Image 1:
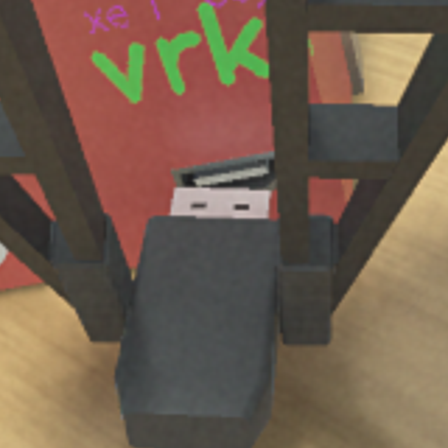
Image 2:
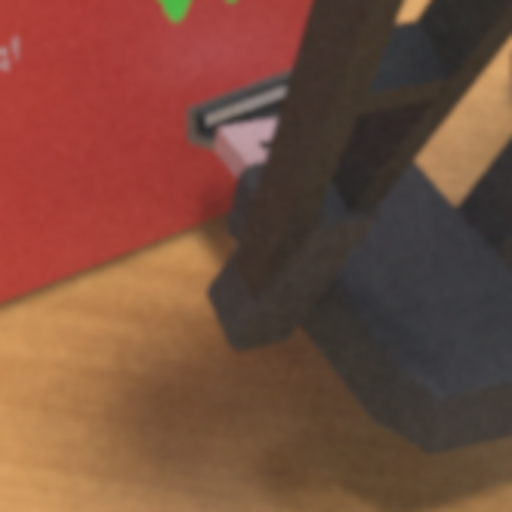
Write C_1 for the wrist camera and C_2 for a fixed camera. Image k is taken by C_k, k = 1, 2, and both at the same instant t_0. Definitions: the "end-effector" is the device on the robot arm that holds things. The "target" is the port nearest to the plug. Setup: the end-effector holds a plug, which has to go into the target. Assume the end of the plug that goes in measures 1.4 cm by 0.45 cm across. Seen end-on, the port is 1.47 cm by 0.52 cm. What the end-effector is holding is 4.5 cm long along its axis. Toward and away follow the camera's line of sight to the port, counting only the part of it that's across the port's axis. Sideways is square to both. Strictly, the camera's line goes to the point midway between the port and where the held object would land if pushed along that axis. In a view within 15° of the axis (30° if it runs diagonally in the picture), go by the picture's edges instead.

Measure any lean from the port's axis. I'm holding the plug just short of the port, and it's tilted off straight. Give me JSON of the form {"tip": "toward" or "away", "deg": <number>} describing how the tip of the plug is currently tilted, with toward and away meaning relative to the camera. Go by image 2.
{"tip": "away", "deg": 2}
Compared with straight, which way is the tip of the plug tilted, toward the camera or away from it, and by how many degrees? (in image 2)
Away from the camera, 2°
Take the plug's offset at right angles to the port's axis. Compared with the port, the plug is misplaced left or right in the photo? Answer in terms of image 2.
Left
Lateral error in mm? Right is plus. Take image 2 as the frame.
-1 mm
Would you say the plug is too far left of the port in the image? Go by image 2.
Yes
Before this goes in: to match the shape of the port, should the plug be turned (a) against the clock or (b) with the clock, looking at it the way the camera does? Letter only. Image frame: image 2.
a
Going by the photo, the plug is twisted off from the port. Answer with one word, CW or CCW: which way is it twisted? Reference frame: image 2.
CW
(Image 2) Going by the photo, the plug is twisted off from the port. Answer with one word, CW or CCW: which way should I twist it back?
CCW
